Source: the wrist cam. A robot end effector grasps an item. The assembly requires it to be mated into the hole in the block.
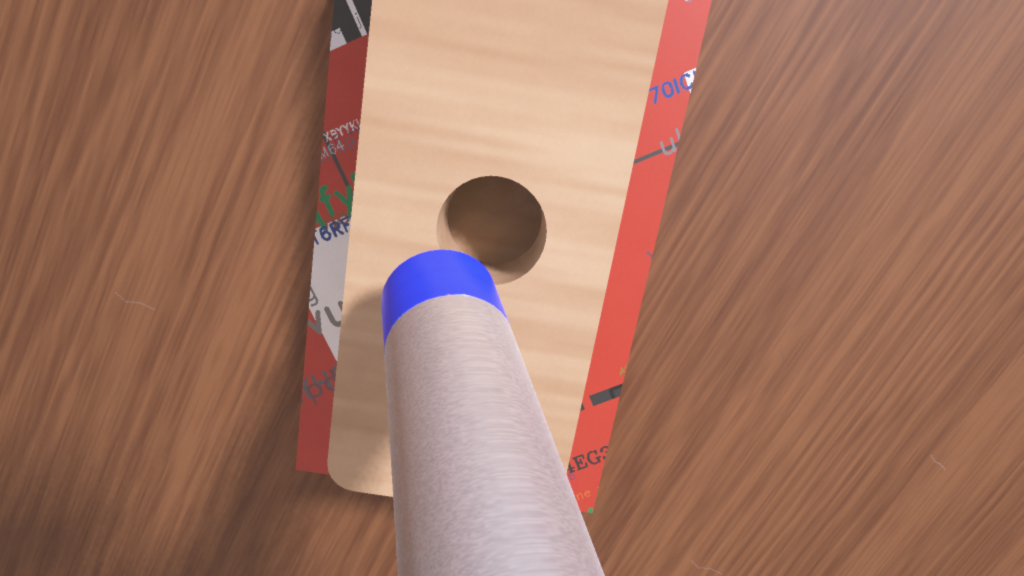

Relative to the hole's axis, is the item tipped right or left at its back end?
right
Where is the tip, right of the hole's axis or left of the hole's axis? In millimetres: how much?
left, 8 mm
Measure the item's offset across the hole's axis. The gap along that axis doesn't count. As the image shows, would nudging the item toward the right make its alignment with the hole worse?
No
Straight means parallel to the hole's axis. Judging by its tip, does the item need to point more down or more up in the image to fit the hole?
down
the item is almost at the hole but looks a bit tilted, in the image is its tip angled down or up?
its tip is angled up.
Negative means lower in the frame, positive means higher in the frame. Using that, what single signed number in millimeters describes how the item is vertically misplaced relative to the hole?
-9 mm
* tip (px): (439, 298)
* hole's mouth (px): (491, 231)
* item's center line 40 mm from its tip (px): (484, 505)
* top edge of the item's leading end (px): (439, 248)
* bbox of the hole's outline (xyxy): [436, 175, 546, 285]
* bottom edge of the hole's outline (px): (492, 285)
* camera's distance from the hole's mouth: 10.2 cm
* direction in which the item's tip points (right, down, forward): [-0.22, -0.52, 0.82]
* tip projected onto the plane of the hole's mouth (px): (446, 282)
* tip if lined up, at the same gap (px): (489, 242)
